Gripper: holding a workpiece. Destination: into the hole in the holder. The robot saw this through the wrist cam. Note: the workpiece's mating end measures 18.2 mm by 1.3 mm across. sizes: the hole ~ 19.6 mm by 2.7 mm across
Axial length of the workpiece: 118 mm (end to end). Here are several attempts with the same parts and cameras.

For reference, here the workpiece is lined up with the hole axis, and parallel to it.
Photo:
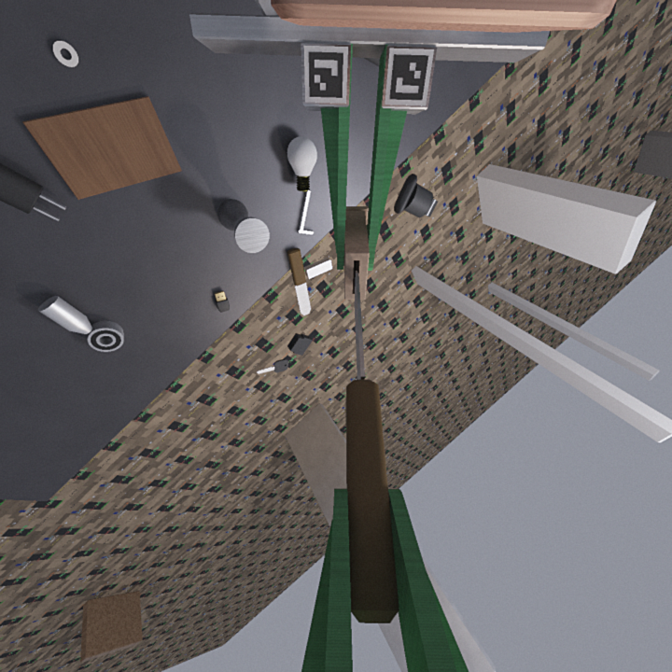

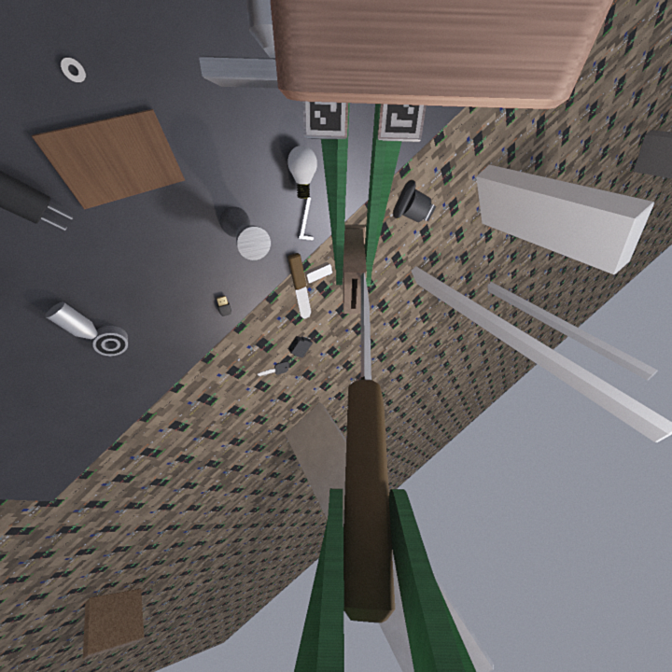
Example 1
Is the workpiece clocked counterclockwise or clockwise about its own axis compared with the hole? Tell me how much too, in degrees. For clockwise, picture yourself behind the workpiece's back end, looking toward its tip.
12 degrees counterclockwise
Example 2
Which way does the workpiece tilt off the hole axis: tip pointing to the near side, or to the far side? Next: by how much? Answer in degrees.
1 degree to the far side
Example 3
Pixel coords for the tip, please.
[365, 280]
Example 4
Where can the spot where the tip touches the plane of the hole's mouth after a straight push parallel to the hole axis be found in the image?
[365, 279]
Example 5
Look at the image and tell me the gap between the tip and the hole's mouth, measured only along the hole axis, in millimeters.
0.7

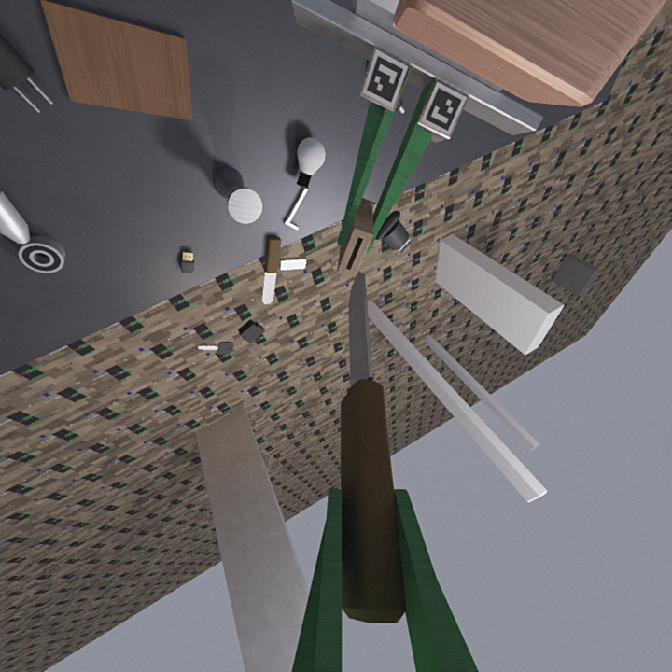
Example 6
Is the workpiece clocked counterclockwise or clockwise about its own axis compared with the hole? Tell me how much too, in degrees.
1 degree counterclockwise
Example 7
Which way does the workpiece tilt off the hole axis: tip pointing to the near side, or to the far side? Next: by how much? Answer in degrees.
5 degrees to the near side
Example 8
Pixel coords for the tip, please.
[355, 278]
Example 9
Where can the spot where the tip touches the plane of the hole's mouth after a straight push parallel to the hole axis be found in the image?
[357, 251]
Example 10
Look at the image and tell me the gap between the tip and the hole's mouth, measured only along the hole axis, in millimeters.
26.5

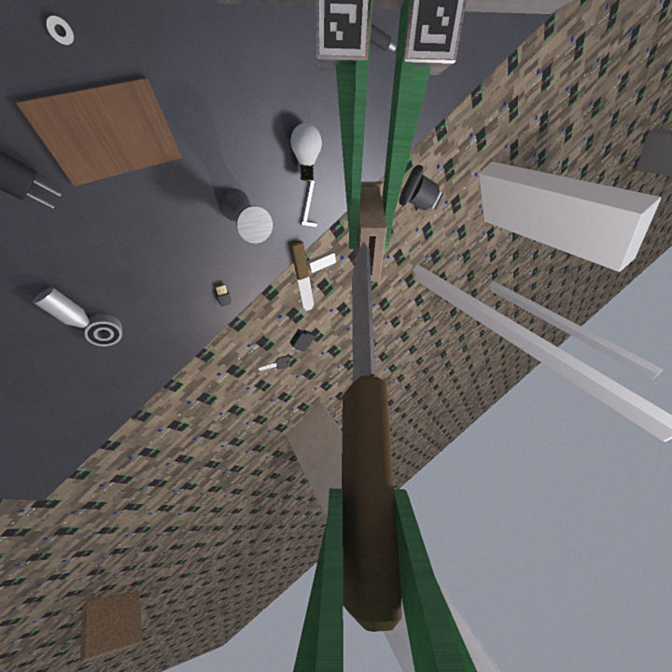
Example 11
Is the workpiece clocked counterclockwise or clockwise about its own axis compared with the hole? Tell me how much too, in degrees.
15 degrees clockwise
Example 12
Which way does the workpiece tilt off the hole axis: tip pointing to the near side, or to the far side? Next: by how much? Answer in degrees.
10 degrees to the near side
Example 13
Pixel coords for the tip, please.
[359, 250]
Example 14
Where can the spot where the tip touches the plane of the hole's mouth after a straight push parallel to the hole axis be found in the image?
[359, 249]
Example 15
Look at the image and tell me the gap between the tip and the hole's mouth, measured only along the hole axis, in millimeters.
1.0

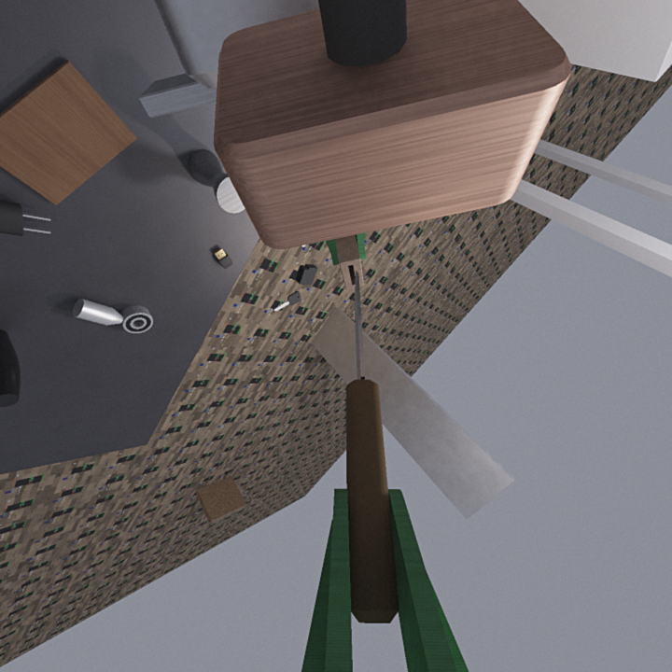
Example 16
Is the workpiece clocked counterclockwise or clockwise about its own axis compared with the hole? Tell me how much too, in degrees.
10 degrees clockwise
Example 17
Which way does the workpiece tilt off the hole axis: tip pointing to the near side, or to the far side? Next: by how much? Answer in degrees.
21 degrees to the far side
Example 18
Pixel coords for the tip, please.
[355, 278]
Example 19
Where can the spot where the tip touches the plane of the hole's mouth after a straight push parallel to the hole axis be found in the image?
[351, 258]
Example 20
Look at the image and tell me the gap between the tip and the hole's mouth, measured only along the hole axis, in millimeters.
11.8

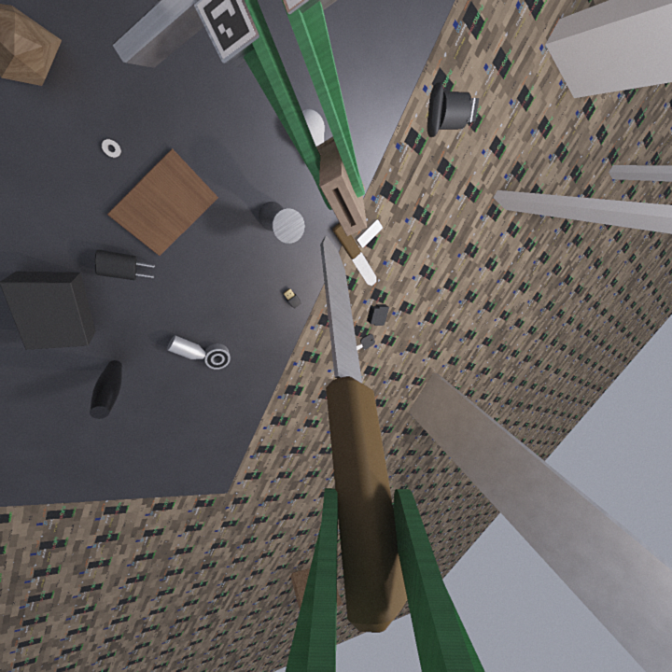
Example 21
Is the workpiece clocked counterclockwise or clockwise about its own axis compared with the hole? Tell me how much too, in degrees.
2 degrees counterclockwise
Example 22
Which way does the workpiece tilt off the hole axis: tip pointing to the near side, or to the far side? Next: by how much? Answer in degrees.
10 degrees to the near side
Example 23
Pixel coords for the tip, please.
[331, 243]
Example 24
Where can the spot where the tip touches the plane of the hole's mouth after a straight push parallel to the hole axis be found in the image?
[331, 212]
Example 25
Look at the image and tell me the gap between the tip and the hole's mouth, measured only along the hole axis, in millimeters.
23.4

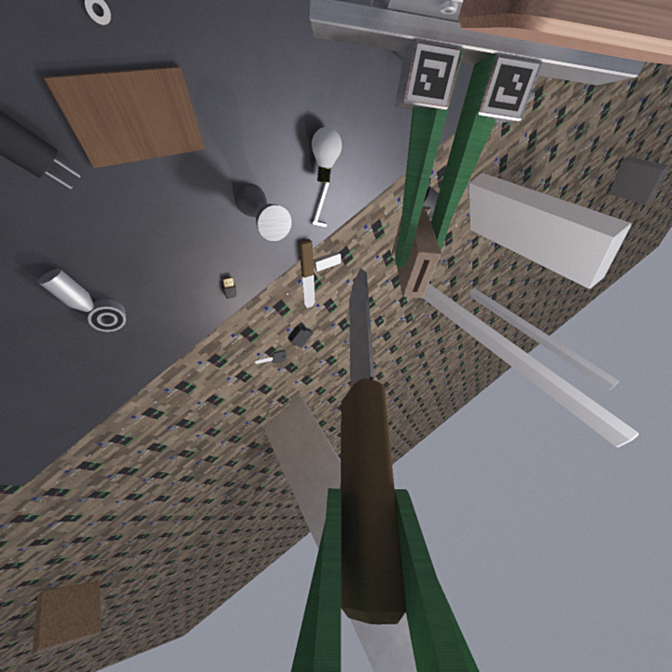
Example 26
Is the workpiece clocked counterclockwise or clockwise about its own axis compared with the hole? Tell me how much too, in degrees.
13 degrees clockwise
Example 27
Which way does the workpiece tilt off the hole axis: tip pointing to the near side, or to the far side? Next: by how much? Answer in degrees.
0 degrees
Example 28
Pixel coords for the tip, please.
[357, 276]
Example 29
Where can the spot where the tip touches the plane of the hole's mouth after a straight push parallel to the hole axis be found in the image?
[356, 270]
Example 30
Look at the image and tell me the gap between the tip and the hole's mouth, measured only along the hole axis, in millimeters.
4.3

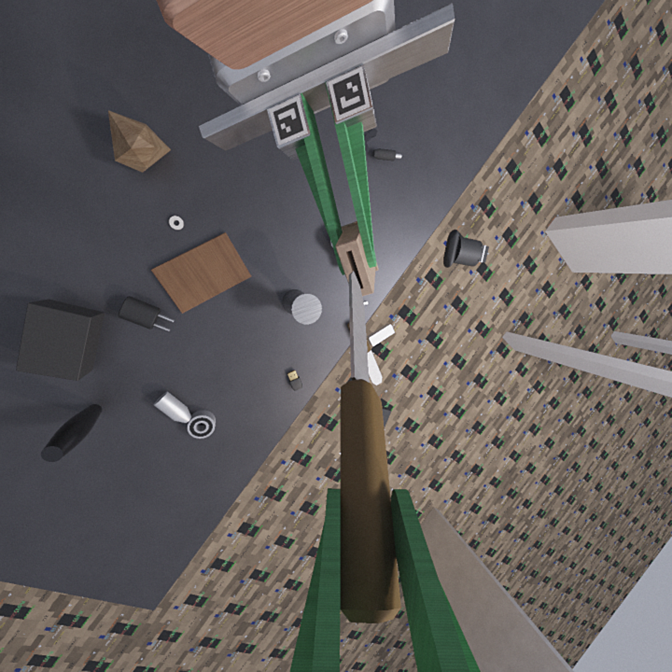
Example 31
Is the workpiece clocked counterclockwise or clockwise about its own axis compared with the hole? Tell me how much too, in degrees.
0 degrees
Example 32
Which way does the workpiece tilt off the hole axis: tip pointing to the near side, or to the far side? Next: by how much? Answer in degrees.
16 degrees to the near side
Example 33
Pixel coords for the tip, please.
[356, 278]
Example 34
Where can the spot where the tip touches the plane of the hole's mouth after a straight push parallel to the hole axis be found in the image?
[356, 275]
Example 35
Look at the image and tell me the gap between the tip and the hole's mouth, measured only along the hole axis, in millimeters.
4.7
